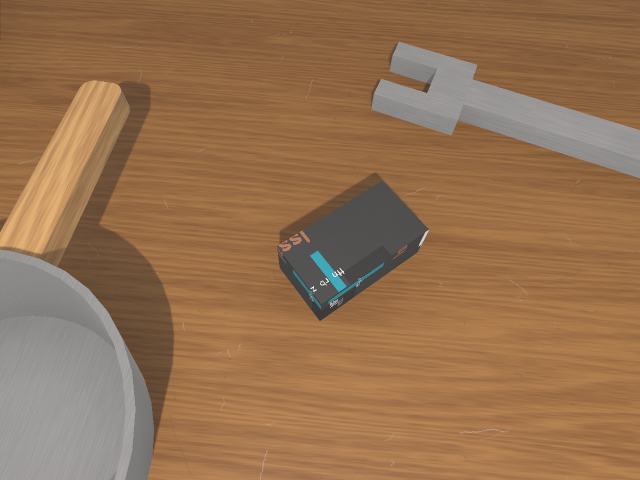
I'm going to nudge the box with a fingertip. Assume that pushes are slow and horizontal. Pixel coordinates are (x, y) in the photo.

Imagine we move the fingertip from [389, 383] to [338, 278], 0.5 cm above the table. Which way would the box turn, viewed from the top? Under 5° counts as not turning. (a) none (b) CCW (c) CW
c
